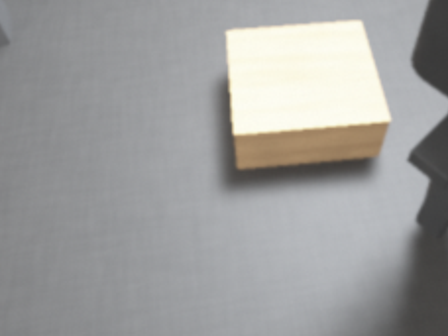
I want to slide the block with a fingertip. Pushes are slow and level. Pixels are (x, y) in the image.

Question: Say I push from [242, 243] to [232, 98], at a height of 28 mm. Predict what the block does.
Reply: It slides, and turns clockwise by about 30° (seen from above).
